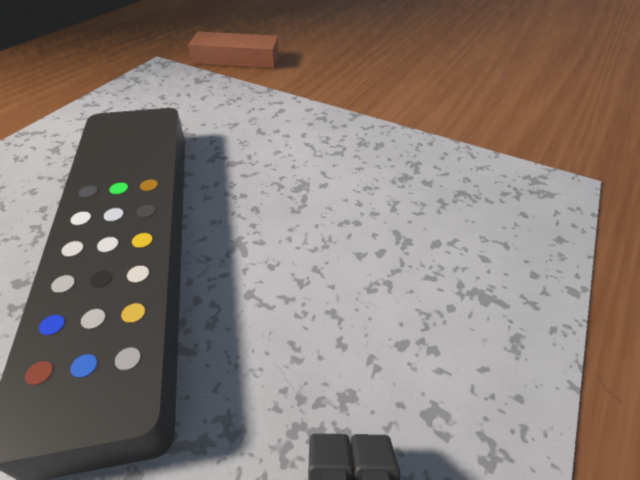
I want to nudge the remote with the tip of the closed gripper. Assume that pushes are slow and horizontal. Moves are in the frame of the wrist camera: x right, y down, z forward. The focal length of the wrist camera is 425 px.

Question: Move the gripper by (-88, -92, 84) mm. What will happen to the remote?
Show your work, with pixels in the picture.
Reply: The push goes from (349, 451) to (149, 168).
In the picture, it goes mostly up.
The center of mass is at (119, 237).
The push's line passes right of the center of mass.
Pushing up, right of the center of mass, turns it counterclockwise.
Answer: It slides, and turns counterclockwise by about 10° (seen from above).
